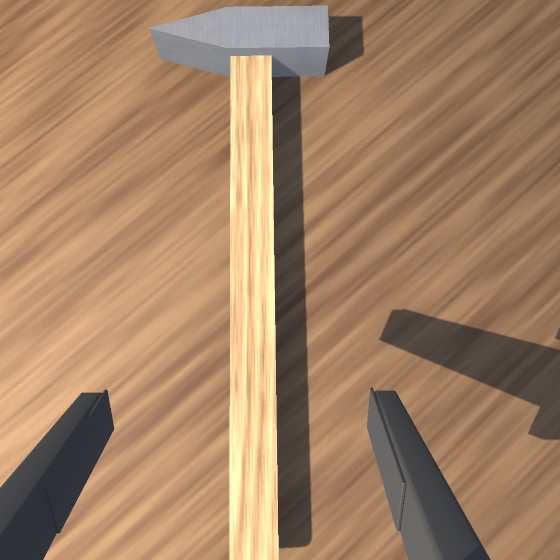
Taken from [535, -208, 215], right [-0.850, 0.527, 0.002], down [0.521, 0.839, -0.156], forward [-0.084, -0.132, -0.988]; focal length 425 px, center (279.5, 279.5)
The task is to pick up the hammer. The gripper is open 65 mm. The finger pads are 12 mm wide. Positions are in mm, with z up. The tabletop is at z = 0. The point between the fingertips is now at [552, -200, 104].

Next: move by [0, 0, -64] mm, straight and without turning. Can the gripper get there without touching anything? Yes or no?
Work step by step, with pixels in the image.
Path of the gripper's tip: [239, 408] to [254, 385]
Height above the table: 104 mm to 40 mm
Nothing is in the way.
Answer: Yes

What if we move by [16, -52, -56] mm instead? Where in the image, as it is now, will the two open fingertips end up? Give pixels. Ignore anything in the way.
[69, 294] and [233, 293]

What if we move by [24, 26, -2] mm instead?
[76, 554] and [342, 552]

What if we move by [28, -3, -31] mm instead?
[66, 436] and [269, 434]

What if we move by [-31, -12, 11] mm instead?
[183, 298] and [457, 297]
